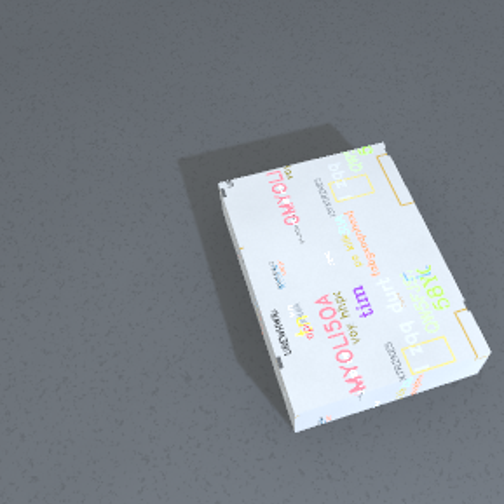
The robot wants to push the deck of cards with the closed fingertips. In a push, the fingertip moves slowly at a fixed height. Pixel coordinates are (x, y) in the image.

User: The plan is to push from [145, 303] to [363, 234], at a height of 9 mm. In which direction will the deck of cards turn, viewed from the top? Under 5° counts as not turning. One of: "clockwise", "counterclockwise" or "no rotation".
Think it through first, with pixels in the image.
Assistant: In the image, it goes mostly right.
The center of mass is at [342, 274].
The push's line passes above the center of mass.
Pushing right, above the center of mass, turns it clockwise.
Answer: clockwise
